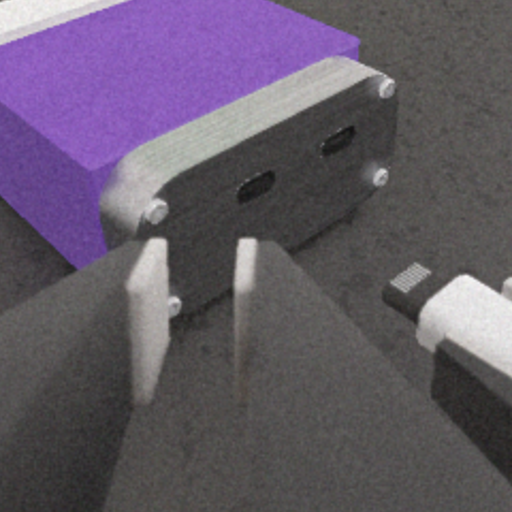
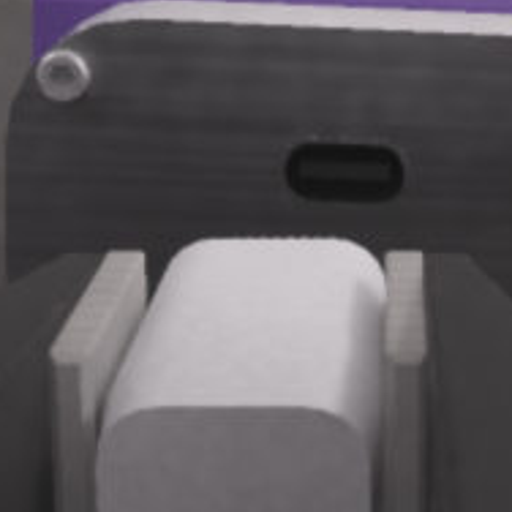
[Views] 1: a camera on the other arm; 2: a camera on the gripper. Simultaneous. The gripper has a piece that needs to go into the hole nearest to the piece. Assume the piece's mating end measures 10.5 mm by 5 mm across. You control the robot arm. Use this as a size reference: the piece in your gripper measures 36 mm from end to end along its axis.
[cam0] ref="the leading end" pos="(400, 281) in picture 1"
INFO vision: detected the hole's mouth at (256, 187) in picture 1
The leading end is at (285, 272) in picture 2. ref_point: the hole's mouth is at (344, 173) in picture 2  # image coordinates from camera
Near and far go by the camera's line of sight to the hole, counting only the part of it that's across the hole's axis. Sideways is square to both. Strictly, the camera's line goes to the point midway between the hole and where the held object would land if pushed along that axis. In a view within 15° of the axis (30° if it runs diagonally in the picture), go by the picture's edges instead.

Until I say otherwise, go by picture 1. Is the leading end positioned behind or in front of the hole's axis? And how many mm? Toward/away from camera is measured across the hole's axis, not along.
4.3 mm in front

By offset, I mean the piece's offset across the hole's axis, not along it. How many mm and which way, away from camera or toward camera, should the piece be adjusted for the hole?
4.3 mm away from the camera.

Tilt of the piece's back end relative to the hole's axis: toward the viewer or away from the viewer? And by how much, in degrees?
0 deg
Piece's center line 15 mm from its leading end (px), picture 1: (468, 325)
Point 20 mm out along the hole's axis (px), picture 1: (321, 229)
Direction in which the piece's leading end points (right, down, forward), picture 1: [-0.66, -0.44, 0.61]
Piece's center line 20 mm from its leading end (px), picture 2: (261, 376)
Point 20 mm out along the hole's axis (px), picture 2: (337, 230)
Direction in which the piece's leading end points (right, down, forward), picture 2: [0.00, -0.23, 0.97]
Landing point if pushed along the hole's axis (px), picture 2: (315, 138)
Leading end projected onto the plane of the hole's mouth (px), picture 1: (245, 181)
